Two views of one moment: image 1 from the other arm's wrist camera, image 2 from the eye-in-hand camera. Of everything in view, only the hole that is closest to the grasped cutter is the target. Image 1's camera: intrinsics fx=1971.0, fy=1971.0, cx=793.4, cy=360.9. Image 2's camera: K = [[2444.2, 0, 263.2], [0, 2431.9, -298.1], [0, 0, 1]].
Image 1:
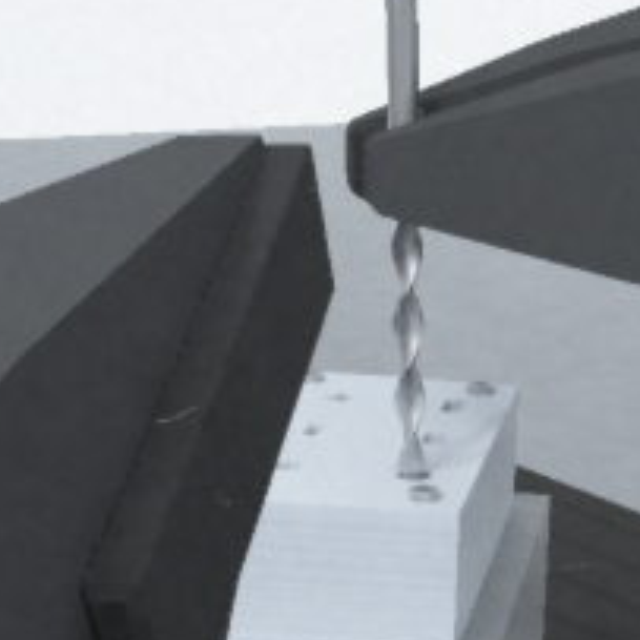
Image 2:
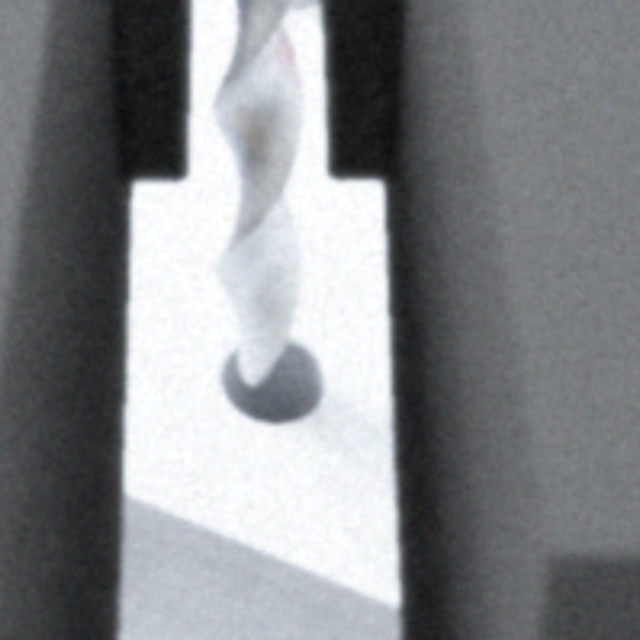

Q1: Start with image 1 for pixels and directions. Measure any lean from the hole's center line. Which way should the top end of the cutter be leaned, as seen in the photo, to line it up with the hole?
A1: Right
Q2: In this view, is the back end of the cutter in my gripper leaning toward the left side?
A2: Yes
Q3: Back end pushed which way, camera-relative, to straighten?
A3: Away from the camera.
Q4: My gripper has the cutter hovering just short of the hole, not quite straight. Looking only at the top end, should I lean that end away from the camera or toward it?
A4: Away from the camera.
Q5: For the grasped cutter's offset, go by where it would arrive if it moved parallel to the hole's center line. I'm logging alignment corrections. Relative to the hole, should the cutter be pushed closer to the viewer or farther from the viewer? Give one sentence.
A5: It should be pushed farther from the viewer.
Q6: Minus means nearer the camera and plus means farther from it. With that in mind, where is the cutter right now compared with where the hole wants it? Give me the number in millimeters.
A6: -0.9 mm
